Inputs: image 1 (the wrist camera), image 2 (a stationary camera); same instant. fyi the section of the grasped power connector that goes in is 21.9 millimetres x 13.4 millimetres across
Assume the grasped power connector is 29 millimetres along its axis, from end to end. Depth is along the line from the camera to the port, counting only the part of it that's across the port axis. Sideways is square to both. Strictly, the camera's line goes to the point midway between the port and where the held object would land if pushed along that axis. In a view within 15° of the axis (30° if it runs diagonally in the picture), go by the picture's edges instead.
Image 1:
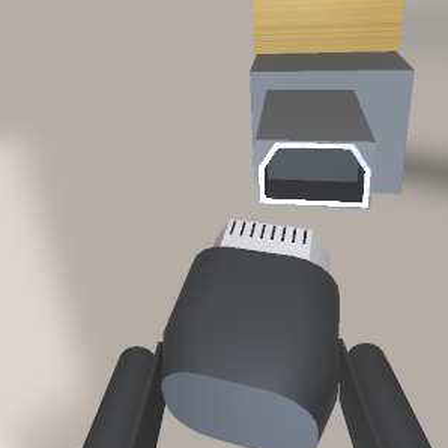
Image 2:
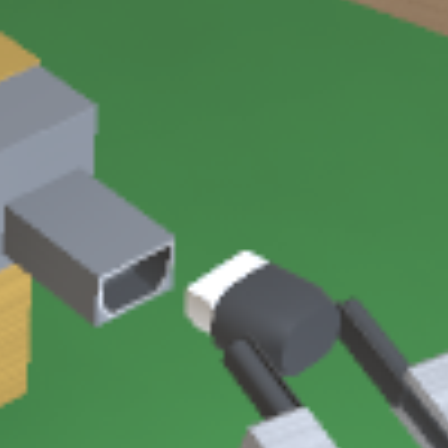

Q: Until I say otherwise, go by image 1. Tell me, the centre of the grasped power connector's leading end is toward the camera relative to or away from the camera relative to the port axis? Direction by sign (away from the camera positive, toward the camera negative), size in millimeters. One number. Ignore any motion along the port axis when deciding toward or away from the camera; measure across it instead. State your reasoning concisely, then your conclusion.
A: Image 1: leading end at x=271, y=249, port at x=313, y=175
Image 2: leading end at x=215, y=290, port at x=135, y=282
Let g be the gap along the axis, d the offset away from image 1's camera, and s the offset to the right in image 1
s ≈ -8.5 mm
In image 1 it looks 13.9 mm out along the axis: 0.51 g + 0.86 d + 0.08 s = 13.9
In image 2 it looks 16.0 mm out along the axis: 0.85 g - 0.4 d - 0.33 s = 16.0
Solving: g = 18.4 mm, d = 6.1 mm
=> 6.1

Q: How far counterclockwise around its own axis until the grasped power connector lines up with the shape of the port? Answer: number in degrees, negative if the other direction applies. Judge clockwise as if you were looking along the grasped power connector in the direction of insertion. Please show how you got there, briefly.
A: Across its leading end, its midline runs from x=217, y=241 to x=329, y=257
Matched to the port, that would run from x=217, y=241 to x=329, y=257
So it's rolled about 0°
=> 0

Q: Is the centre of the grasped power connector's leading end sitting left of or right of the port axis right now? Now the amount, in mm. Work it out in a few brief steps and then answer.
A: Leading end at x=271, y=249, port at x=313, y=175
Gap along the axis ≈ 18.3 mm
Pushed straight in, it lands at x=276, y=195
Its miss has a component of 37.1 px left
Scale that way ≈ 4.38 px/mm
Offset = 37.1 / 4.38 = 8.5 mm
=> 8.5 mm left

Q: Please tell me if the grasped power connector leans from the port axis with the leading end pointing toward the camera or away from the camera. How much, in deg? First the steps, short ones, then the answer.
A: If it were straight, the grasped power connector would be seen about 41° from end-on
It's seen about 48° from end-on
Its back end leans 48 - 41 = 7° away from the camera, so its leading end points toward the camera
=> 7° toward

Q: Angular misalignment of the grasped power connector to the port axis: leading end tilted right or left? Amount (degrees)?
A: 6° right

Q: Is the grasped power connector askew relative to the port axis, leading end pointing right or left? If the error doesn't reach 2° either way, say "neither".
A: Right
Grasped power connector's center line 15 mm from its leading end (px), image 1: x=256, y=320
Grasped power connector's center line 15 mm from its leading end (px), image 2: x=264, y=316
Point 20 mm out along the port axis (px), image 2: x=192, y=325
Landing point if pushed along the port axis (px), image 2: x=162, y=251

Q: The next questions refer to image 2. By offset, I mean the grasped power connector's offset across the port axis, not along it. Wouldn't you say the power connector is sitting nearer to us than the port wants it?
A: No
